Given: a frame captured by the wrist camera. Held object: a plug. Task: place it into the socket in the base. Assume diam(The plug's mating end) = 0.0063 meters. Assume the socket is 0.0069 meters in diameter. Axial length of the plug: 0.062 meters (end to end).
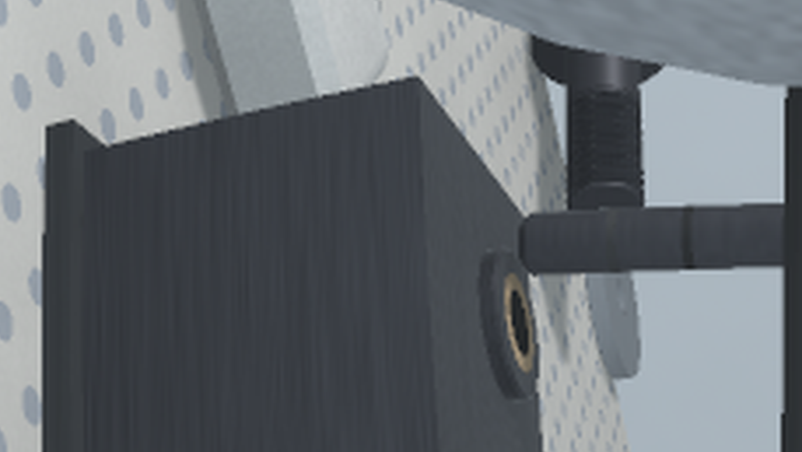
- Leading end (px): [522, 244]
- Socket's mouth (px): [519, 323]
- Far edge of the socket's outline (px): [526, 320]
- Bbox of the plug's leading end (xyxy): [517, 222, 527, 266]
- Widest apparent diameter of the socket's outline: 70 px
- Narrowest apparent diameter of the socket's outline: 16 px
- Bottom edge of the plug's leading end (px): [523, 266]
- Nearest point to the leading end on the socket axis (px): [532, 320]
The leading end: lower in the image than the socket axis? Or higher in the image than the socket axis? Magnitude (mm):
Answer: 8 mm higher
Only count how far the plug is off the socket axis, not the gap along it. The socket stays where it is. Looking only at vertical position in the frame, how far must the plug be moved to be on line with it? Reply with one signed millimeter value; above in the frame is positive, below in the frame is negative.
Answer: -8 mm
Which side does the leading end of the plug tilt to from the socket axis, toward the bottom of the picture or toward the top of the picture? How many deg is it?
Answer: 7° up
